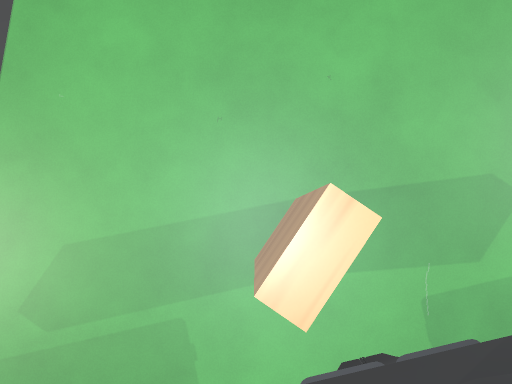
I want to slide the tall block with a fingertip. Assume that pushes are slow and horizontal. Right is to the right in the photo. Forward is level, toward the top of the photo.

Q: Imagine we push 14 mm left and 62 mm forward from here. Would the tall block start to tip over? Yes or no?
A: Yes
